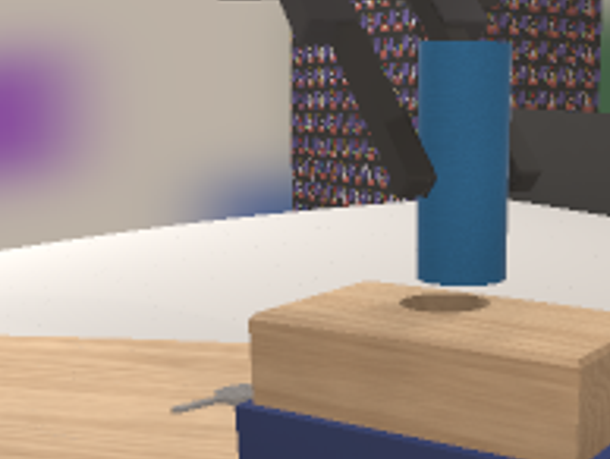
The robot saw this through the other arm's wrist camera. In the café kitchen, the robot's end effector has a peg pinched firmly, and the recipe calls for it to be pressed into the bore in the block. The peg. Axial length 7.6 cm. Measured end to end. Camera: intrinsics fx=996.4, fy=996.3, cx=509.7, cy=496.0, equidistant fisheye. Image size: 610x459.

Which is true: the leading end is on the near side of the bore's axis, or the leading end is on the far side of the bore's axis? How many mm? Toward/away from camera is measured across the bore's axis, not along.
Hard to tell from this view: somewhere between 12.0 mm to the near side and 8.0 mm to the far side. I'd look again from closer, or from another side.
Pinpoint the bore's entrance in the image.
(444, 302)
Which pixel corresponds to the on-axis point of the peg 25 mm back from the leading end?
(462, 201)
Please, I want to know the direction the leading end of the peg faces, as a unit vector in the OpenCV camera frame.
[-0.03, 0.91, 0.40]
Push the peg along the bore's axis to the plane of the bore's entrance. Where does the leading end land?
(460, 301)
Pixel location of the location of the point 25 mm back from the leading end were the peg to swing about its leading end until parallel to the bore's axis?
(461, 201)
